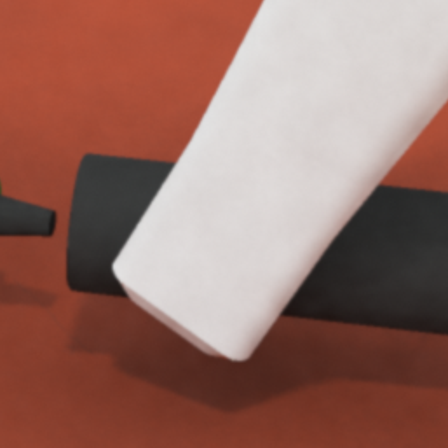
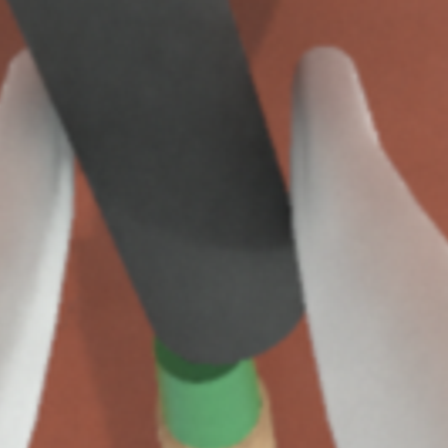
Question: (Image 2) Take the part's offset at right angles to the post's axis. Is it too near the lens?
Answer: Yes

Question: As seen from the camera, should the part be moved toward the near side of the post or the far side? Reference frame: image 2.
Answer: far

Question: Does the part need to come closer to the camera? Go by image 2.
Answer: No.

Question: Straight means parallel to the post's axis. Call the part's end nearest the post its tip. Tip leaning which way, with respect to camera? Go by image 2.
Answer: Toward the camera.

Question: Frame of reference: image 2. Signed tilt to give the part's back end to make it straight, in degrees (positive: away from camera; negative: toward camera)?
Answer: -2.8°

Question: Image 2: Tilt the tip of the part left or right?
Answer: Left

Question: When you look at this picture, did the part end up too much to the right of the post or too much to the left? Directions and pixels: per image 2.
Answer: right

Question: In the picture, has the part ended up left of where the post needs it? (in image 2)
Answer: No

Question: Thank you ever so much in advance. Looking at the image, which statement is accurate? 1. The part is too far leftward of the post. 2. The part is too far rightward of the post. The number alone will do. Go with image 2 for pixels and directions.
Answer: 2
